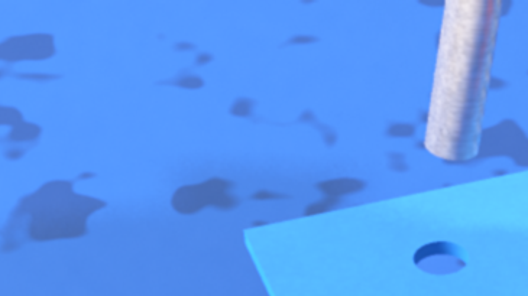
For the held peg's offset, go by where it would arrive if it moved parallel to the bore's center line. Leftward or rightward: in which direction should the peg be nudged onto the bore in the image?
Leftward

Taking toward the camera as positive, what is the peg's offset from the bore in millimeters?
-2.4 mm

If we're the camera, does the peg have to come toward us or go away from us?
toward us

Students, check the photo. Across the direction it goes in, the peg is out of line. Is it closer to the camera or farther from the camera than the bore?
Farther

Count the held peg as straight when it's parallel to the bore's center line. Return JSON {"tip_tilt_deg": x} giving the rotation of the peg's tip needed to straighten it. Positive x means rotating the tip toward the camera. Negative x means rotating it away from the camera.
{"tip_tilt_deg": -4}

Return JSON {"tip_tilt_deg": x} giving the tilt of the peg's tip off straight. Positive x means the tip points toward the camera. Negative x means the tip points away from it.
{"tip_tilt_deg": 4}

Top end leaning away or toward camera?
away

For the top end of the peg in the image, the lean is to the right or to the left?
right

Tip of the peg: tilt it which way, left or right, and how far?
9° to the right
